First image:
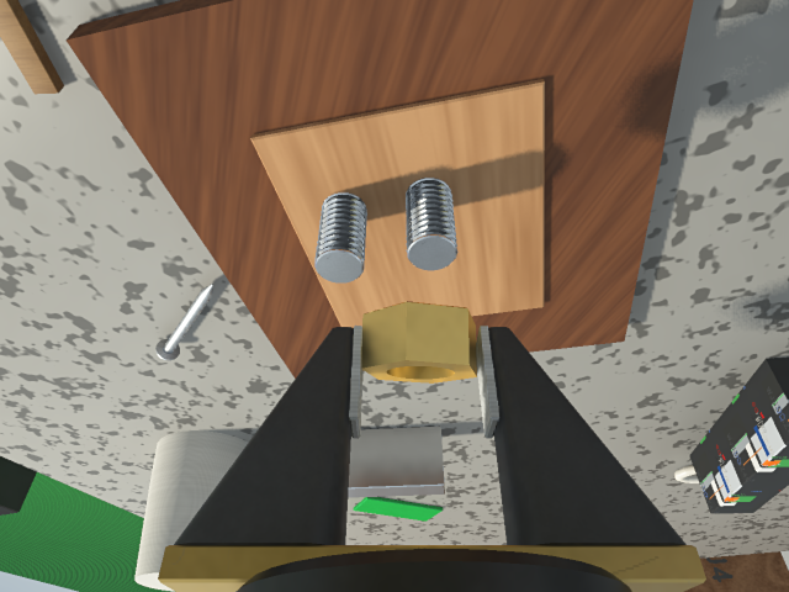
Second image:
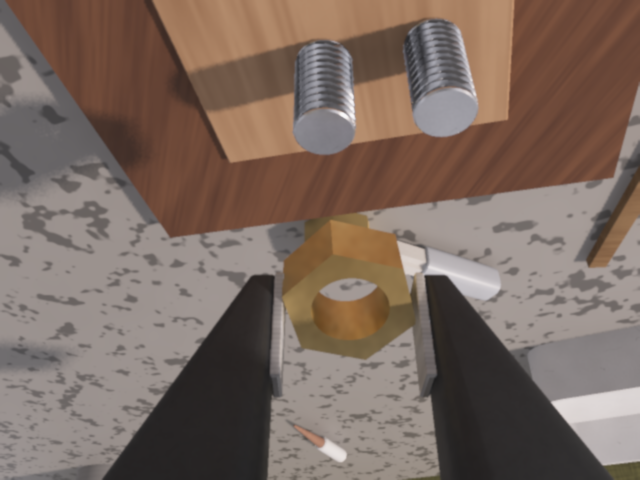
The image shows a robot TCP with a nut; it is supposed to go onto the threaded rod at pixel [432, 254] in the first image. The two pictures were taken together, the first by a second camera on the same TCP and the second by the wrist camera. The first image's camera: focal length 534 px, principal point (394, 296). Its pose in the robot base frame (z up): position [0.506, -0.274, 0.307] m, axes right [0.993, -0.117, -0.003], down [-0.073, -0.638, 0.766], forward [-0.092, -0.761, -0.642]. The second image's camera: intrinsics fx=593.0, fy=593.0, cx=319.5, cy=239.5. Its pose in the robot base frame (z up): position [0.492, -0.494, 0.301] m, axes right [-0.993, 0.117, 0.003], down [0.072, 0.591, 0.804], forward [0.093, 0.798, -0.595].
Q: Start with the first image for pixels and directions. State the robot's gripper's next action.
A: Swing the nut's tail end 3 degrees right and 21 degrees to the near side, pivoting on its leading end. Move the nut 4.0 mm right and 11.7 mm to the far side. Then guide it straight on.
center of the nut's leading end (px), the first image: (420, 319)
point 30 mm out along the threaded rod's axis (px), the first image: (436, 333)
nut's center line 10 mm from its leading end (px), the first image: (420, 358)
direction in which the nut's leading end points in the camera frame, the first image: [0.02, -0.95, 0.33]
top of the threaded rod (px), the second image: (324, 133)
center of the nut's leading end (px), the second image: (346, 272)
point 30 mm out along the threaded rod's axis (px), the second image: (325, 229)
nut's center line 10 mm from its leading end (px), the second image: (349, 299)
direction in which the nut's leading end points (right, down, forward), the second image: [-0.02, -0.54, 0.84]
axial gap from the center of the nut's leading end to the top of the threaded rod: 33.7 mm
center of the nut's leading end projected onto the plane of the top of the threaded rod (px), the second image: (342, 165)
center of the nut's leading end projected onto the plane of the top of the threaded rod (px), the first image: (417, 227)
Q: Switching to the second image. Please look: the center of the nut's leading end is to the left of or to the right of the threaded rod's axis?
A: right
